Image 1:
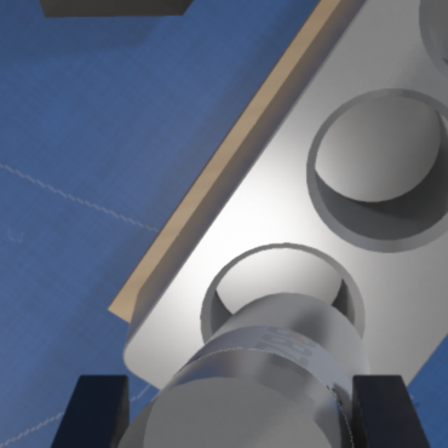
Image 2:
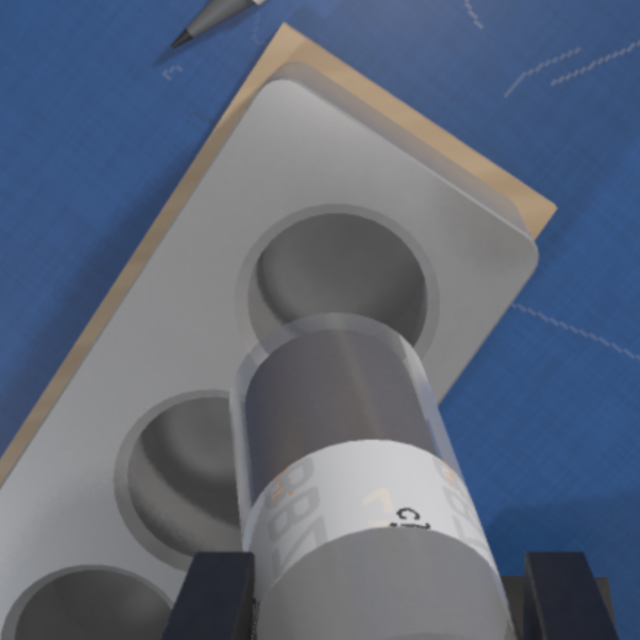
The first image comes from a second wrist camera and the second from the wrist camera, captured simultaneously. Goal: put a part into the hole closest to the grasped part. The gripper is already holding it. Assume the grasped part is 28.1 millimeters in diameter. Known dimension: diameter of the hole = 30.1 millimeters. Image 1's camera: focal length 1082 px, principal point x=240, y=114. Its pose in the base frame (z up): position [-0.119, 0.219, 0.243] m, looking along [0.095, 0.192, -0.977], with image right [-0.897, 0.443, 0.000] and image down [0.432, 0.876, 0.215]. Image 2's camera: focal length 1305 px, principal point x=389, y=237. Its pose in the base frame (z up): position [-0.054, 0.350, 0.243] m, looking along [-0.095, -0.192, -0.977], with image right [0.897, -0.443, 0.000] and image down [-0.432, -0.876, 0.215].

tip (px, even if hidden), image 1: x=290, y=371
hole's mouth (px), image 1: x=282, y=320
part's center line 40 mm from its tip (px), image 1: x=256, y=437
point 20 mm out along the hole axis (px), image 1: x=286, y=363
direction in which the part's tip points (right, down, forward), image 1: [0.16, 0.01, 0.99]
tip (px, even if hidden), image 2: x=328, y=396
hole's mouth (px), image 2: x=337, y=304
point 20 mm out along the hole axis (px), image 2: x=332, y=339
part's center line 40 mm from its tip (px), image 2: x=370, y=581
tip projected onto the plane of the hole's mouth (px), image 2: x=337, y=331
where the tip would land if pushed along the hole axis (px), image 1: x=282, y=300
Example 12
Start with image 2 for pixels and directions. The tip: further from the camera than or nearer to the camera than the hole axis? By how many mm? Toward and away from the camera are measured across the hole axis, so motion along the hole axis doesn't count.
further, 4.5 mm
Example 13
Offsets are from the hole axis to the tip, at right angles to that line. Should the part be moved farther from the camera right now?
No
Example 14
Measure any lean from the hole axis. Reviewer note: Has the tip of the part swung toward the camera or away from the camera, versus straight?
The tip has swung 11° toward the camera.
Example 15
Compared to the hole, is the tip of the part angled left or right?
Left.
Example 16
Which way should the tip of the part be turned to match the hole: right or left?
Right
